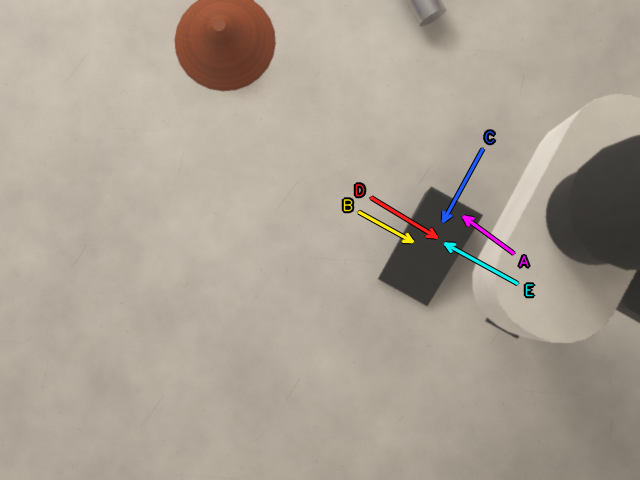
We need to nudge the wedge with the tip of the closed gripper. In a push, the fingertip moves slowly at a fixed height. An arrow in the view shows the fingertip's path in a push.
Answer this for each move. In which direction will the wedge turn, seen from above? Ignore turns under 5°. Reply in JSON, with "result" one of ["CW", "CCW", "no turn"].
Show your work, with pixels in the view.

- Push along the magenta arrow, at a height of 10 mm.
Center of mass: (434, 236)
Path: (513, 253) to (464, 217)
Looking along the push, its line passes 23 mm right of the center of mass.
Pushing on the right turns it counterclockwise.
Answer: {"result": "CCW"}
